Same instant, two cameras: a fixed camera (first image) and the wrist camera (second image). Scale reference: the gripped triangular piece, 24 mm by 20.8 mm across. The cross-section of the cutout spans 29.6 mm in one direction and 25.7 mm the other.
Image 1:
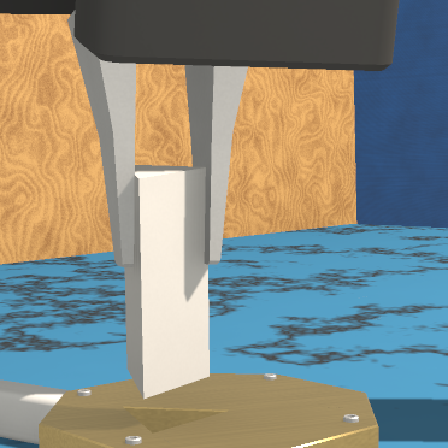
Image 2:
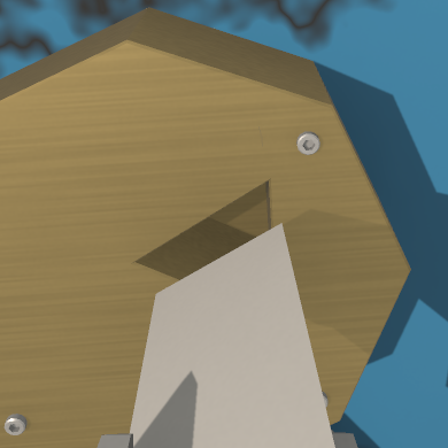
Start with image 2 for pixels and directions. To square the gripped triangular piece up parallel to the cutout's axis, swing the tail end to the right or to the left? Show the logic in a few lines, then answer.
Tip at [239, 292]
20 mm back along its center line: [244, 383]
If it were straight, that would be at [240, 401]
The difference has a component of 4.1 px to the right
At about 7.56 px/mm, that's 4.1 / 7.56 = 0.5 mm
Its tail end leans asin(0.5 / 20) = 1° that way, so its tip points to the left
Answer: left
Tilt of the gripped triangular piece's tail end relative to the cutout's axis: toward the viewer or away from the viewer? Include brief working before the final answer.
If it were straight, the gripped triangular piece would be seen about 40° from end-on
It's seen about 32° from end-on
Its tail end leans 40 - 32 = 8° toward the viewer, so its tip points away from the viewer
Answer: toward
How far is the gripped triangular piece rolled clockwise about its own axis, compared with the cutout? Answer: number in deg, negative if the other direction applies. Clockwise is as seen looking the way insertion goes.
5
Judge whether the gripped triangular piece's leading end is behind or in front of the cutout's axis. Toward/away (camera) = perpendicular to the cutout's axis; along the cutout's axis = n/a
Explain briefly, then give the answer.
Image 2: tip at [239, 292], cutout at [226, 256]
Image 1: tip at [160, 380], cutout at [168, 416]
Let g be the gap along the axis, d the offset away from image 2's camera, and s the offset to the right in image 2
s ≈ 2.2 mm
In image 2 it looks 5.4 mm out along the axis: 0.61 g + 0.8 d - 0.01 s = 5.4
In image 1 it looks 9.4 mm out along the axis: 0.97 g + 0.24 d - 0.05 s = 9.4
Solving: g = 10.0 mm, d = -0.9 mm
Answer: in front
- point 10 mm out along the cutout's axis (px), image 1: [167, 379]
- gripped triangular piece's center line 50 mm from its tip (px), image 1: [156, 200]
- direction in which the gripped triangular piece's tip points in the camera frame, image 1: [0.02, 0.99, 0.15]
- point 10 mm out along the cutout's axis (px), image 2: [226, 296]
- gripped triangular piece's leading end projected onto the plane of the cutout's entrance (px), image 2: [238, 253]
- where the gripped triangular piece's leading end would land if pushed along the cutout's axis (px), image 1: [160, 417]
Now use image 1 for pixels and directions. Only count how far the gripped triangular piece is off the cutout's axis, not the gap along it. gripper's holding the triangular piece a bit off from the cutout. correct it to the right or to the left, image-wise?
to the right
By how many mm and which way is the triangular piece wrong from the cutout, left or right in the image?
2.0 mm left
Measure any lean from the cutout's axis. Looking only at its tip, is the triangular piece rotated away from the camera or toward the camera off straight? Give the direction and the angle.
Away from the camera, 8°
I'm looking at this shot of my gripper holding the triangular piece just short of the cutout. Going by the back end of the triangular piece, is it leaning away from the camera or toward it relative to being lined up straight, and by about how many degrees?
Toward the camera, 8°
